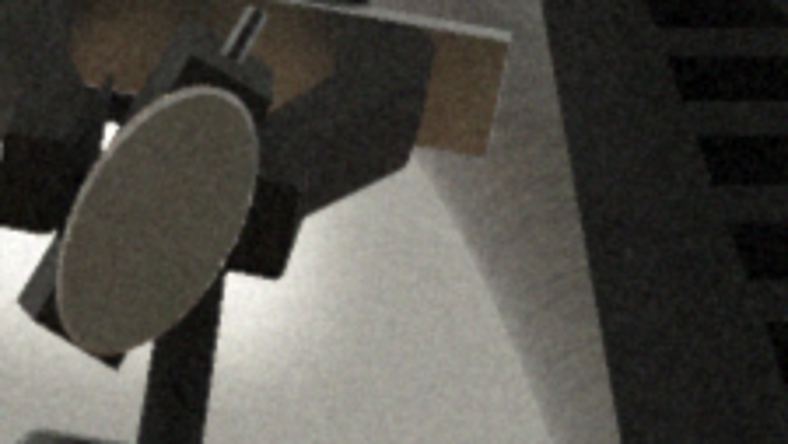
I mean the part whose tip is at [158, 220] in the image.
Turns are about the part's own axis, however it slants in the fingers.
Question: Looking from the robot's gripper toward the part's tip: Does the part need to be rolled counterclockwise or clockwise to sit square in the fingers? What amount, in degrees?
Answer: 20 degrees clockwise

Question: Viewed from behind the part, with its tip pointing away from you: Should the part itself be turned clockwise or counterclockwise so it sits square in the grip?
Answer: clockwise

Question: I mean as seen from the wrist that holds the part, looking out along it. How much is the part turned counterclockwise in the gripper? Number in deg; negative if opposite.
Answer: 20
